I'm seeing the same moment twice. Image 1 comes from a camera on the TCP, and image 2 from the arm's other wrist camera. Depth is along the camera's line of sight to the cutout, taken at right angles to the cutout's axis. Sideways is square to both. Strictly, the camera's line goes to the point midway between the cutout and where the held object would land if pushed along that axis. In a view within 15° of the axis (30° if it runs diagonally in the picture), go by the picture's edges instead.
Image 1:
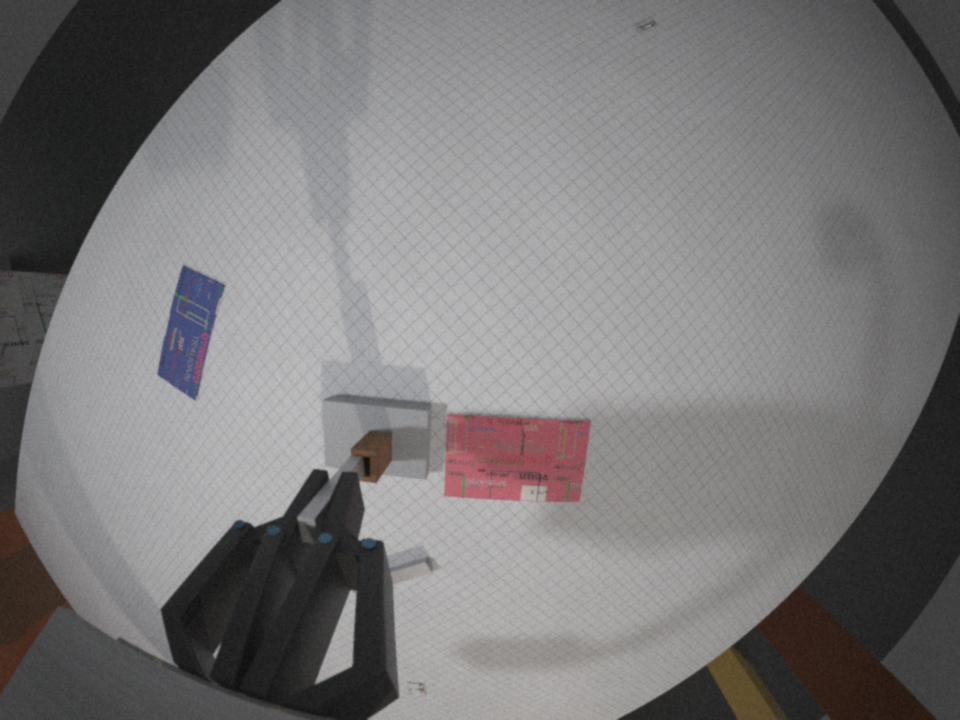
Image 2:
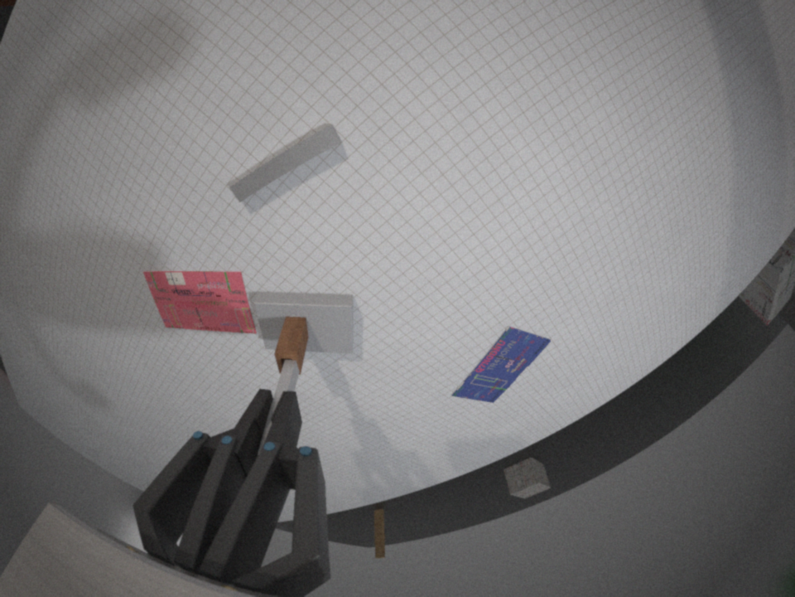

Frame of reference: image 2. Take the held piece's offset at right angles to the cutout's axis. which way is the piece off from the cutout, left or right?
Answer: right

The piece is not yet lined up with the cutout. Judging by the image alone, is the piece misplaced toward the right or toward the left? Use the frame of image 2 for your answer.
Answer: Toward the right
